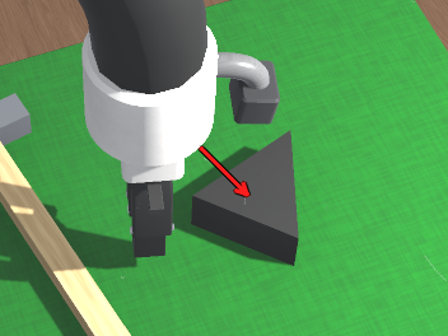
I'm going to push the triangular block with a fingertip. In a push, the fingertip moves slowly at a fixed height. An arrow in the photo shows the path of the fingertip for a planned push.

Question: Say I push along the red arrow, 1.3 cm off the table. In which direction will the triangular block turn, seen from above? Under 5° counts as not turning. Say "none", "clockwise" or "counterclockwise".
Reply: none
